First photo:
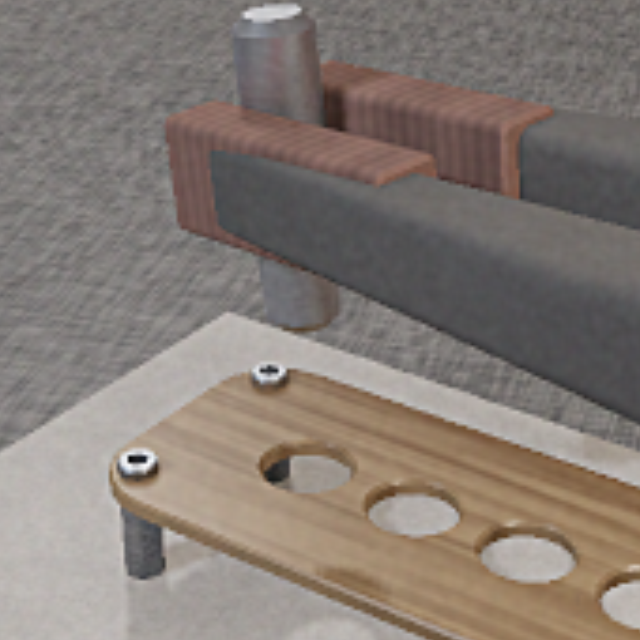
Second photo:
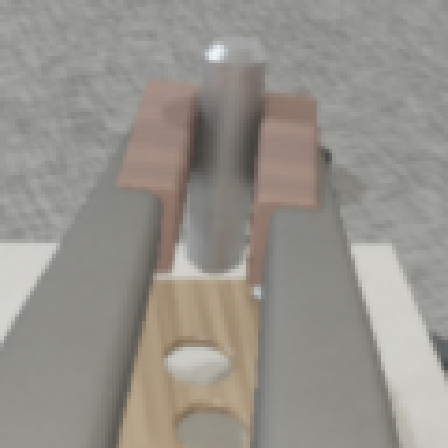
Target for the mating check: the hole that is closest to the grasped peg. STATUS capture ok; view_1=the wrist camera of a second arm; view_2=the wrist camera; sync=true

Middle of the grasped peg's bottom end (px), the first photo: (305, 321)
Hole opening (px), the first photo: (307, 465)
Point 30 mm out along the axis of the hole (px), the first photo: (306, 241)
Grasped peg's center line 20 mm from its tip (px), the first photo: (287, 156)
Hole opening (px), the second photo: (200, 360)
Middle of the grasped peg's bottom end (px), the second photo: (213, 263)
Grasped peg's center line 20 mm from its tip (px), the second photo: (226, 145)
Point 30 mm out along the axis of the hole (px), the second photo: (220, 209)
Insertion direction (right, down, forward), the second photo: [-0.10, 0.86, 0.50]
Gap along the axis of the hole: 19.6 mm
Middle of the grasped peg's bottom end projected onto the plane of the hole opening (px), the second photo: (200, 359)
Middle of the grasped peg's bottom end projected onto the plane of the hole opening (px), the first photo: (306, 464)

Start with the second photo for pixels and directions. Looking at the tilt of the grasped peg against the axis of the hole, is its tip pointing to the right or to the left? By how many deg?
1° right

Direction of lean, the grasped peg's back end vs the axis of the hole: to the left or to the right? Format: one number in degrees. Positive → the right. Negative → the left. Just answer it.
-1

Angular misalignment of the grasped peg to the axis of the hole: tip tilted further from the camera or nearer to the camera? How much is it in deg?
6° nearer

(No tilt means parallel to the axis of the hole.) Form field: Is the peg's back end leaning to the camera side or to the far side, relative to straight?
The back end leans 6° to the far side.

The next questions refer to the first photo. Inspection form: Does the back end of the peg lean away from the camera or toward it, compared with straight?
The back end leans 4° away from the camera.

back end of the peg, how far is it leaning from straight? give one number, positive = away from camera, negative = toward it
+4°

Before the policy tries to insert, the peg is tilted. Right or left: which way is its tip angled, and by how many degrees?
Right, 5 degrees

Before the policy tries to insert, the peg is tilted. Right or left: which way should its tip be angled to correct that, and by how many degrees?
Left, 5 degrees
